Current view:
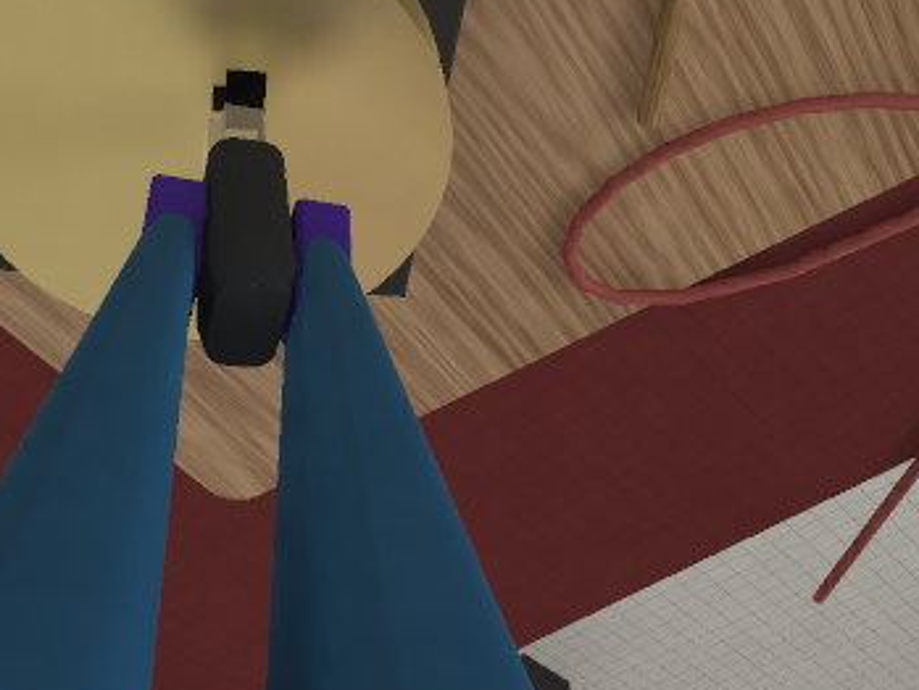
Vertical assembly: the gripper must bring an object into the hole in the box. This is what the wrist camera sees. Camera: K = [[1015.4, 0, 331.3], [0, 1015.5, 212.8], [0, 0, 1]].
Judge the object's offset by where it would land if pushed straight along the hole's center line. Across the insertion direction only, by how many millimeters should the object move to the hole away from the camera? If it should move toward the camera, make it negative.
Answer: -3.2 mm
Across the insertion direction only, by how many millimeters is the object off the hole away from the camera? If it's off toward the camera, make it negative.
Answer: +3.2 mm
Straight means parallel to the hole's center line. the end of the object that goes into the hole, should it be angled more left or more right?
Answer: right
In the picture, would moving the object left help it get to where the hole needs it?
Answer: No
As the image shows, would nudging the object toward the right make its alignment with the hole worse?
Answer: No
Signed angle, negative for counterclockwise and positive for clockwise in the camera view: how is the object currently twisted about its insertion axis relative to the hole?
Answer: 7.1°
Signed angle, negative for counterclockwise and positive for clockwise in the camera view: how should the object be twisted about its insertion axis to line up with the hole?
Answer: -7.1°
